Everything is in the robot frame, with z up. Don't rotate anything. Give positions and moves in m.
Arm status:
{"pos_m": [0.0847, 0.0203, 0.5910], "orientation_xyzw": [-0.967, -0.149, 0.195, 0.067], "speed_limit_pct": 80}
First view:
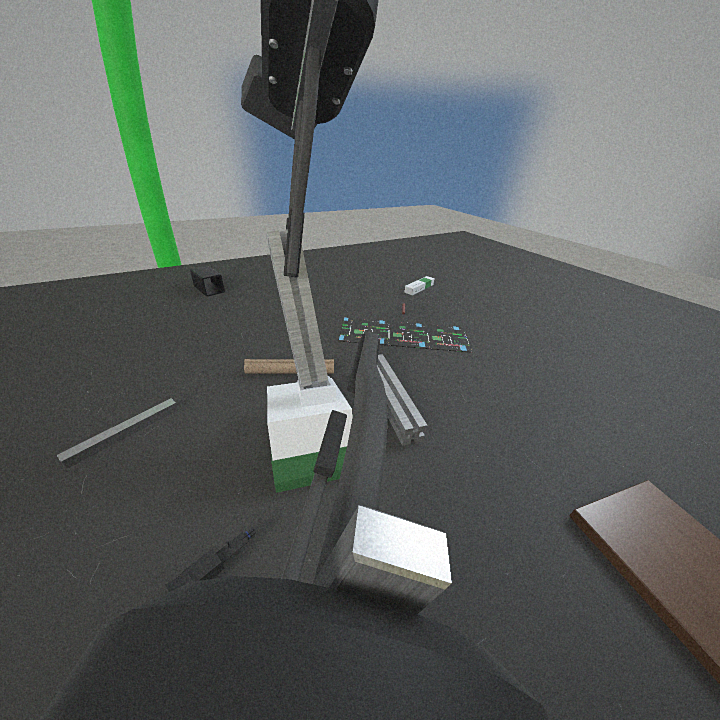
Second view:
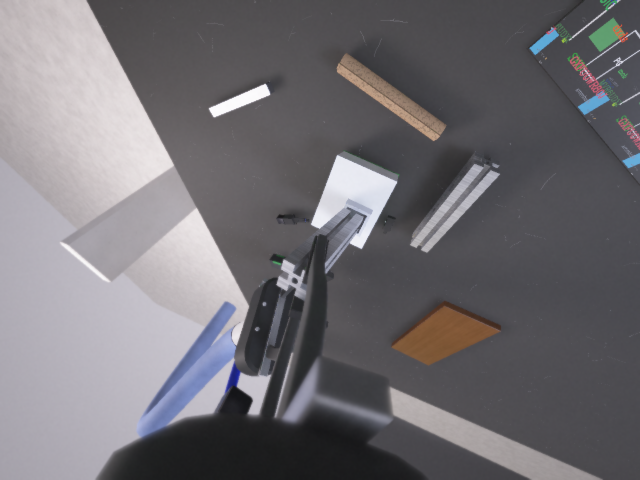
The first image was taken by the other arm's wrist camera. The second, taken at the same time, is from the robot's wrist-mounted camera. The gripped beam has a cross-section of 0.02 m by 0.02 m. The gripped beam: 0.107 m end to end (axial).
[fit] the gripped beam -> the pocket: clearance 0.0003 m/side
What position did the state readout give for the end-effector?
[0.0847, 0.0203, 0.5910]
